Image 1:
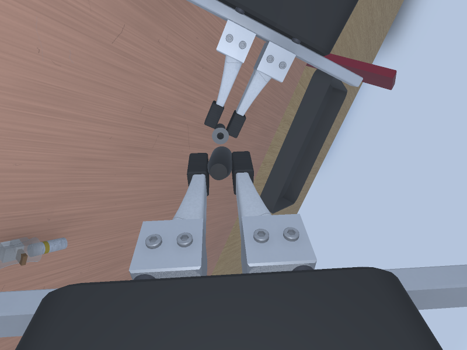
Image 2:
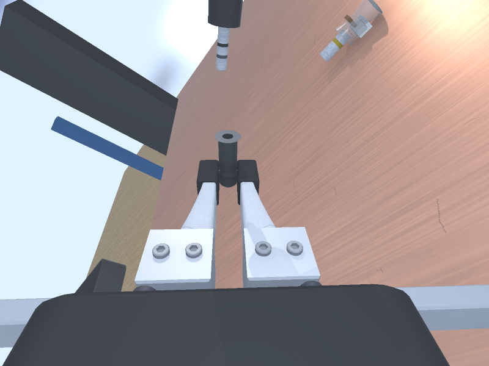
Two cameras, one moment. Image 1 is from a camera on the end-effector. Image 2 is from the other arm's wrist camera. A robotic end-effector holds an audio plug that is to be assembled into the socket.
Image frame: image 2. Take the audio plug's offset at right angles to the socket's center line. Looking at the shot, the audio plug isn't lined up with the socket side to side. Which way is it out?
Left
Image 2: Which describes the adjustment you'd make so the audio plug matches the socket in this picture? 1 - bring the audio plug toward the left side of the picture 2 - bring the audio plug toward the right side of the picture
2
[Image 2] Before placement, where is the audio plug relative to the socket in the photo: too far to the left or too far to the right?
It's too far to the left.
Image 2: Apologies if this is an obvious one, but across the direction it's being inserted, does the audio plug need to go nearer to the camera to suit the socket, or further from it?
nearer
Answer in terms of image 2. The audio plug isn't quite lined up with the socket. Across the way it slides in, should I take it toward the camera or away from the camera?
toward
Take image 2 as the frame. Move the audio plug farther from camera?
No
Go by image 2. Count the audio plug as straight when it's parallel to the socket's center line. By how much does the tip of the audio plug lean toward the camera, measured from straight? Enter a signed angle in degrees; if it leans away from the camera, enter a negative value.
-3°
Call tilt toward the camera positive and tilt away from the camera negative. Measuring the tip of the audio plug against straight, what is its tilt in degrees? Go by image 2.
-3°
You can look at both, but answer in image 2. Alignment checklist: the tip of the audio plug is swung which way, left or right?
left
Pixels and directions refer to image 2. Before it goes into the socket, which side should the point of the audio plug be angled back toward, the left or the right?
It should be angled back toward the right.
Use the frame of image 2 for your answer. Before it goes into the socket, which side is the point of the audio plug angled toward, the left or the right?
It's angled toward the left.
